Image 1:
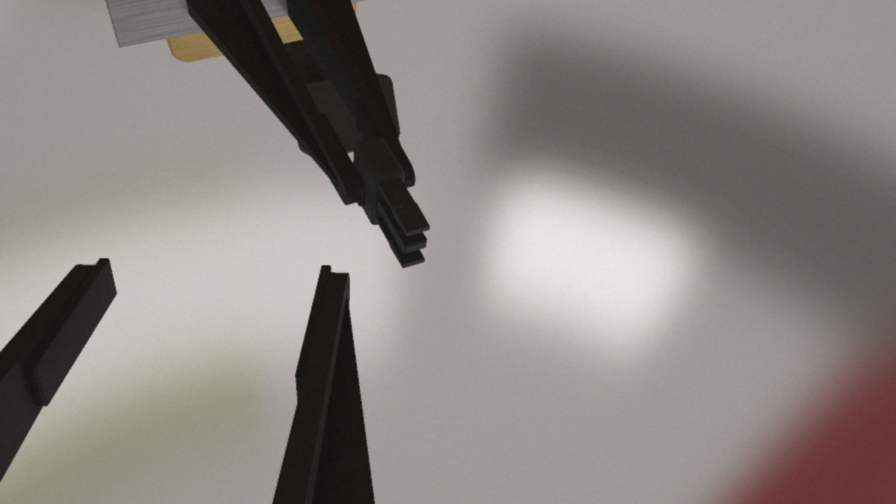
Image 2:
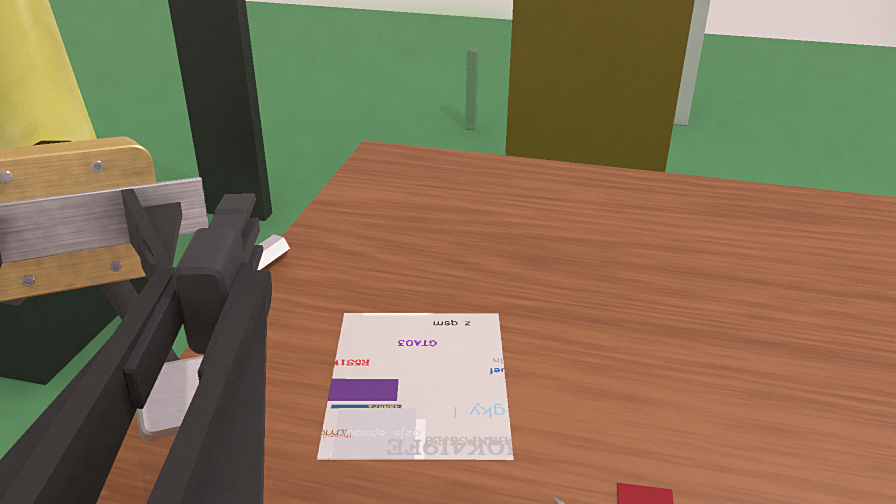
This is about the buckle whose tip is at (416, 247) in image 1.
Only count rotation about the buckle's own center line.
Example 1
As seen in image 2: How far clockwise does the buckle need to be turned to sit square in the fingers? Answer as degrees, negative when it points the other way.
2.6
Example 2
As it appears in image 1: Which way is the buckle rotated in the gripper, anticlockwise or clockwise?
clockwise
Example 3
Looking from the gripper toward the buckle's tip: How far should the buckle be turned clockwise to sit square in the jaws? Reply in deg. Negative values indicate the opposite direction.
2.6
